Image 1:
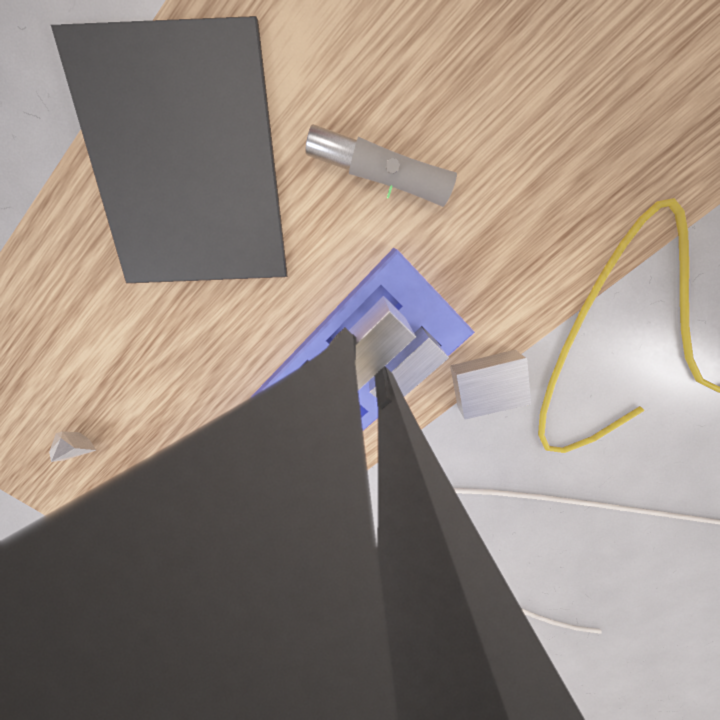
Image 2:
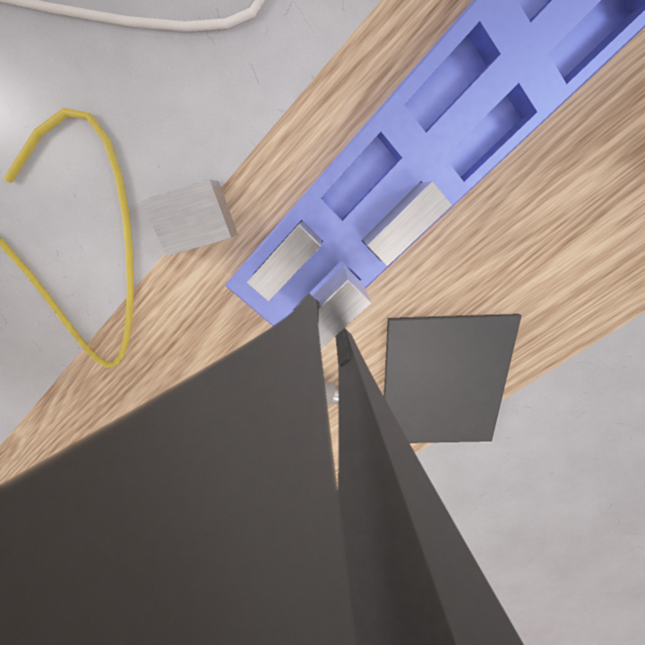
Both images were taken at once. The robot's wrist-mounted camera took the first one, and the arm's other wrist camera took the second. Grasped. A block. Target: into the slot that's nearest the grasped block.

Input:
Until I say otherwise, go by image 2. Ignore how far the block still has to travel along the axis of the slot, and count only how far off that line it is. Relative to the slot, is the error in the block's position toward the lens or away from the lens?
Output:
Toward the lens
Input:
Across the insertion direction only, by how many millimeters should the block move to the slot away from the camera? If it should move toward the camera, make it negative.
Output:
+2 mm
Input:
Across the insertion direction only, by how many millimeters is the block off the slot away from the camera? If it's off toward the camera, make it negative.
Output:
-2 mm
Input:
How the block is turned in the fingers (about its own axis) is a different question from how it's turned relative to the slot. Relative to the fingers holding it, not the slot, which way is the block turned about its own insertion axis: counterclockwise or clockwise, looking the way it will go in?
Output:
Counterclockwise
